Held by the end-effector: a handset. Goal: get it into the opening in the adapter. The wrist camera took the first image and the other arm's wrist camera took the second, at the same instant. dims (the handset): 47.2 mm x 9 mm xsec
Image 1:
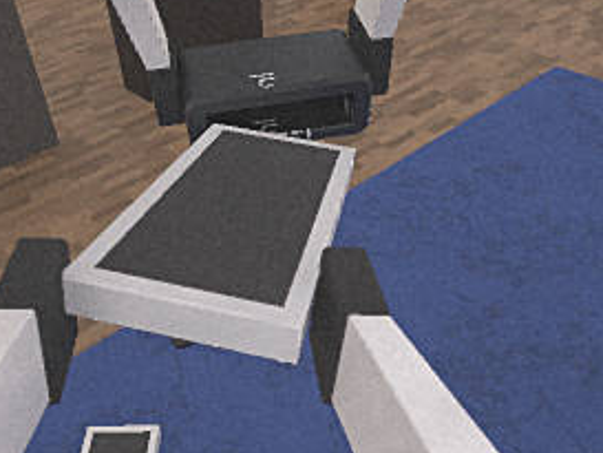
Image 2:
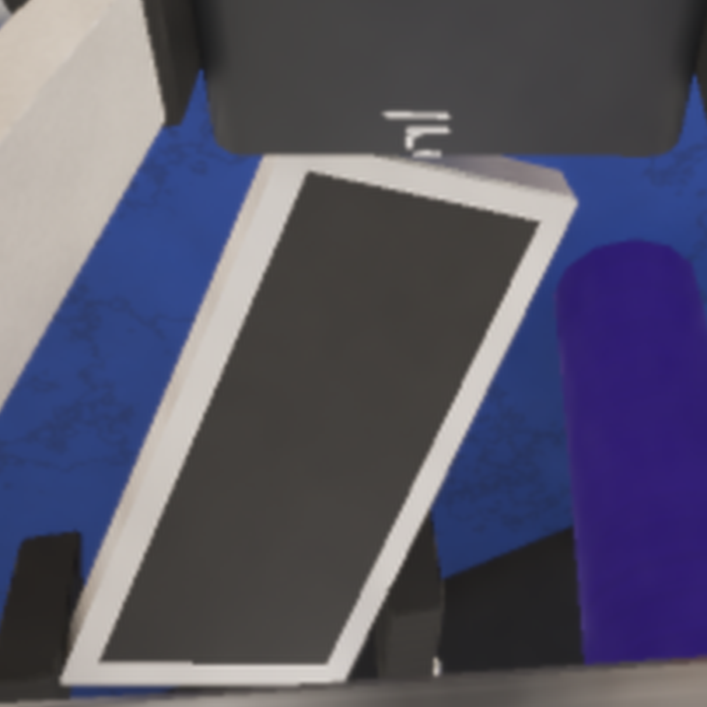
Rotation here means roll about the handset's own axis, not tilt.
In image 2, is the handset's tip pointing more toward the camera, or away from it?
toward
